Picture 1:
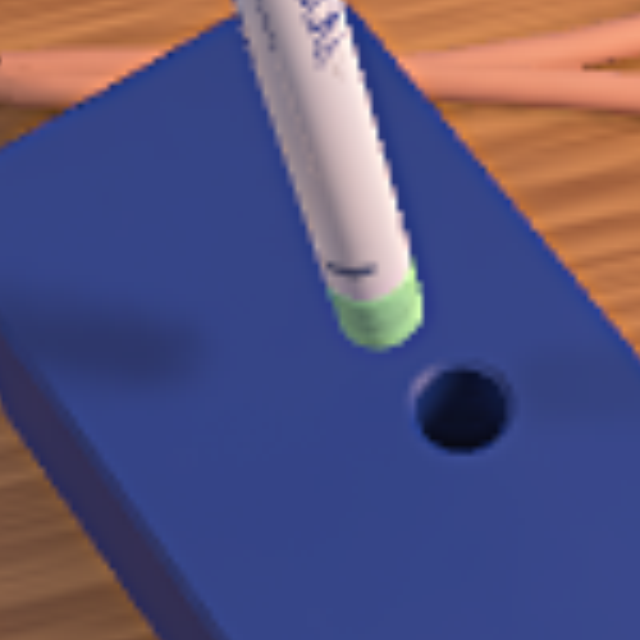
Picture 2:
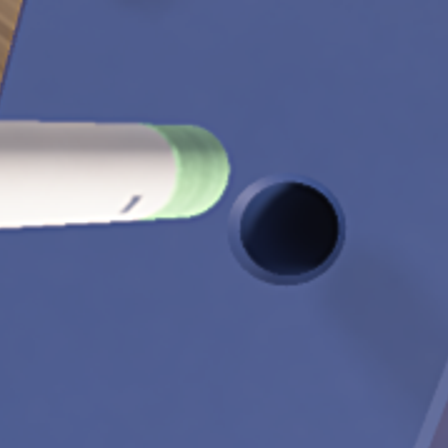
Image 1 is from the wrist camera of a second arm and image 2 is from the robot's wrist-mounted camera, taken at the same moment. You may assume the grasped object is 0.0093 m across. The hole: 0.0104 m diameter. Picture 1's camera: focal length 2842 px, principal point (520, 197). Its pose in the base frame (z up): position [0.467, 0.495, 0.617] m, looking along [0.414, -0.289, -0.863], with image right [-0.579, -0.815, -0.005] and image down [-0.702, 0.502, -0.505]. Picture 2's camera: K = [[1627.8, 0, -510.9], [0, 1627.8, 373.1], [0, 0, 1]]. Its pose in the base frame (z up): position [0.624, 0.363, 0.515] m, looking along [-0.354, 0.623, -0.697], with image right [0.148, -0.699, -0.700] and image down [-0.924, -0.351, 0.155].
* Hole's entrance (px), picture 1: (460, 405)
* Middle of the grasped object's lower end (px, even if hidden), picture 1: (381, 313)
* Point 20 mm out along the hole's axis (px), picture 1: (456, 323)
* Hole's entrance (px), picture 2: (285, 229)
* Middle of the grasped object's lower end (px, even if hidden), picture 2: (187, 171)
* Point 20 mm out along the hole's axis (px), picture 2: (214, 248)
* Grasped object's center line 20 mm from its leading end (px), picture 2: (89, 172)
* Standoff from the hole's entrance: 18 mm
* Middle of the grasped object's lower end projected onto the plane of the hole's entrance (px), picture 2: (254, 159)
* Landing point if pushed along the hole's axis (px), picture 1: (389, 389)

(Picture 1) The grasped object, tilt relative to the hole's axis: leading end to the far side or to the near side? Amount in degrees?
Far side, 1 deg

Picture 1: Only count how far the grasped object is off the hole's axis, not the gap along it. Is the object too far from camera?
Yes

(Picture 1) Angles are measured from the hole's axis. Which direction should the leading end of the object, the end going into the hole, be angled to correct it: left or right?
left
